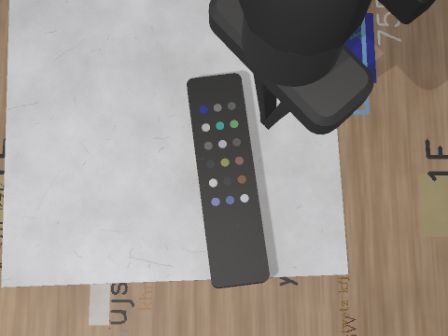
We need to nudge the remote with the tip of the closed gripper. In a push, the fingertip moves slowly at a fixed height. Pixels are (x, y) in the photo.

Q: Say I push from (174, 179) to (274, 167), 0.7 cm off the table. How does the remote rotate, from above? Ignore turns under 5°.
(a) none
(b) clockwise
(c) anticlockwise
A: b
